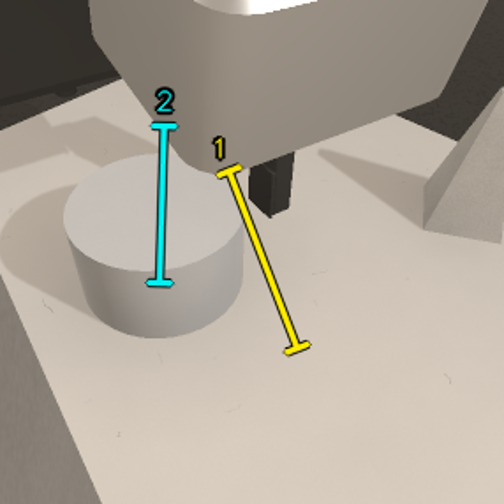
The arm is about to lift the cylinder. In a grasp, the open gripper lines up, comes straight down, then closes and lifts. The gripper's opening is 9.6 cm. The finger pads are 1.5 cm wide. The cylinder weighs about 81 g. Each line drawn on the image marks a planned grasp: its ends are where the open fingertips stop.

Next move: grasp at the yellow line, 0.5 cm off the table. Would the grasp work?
No.
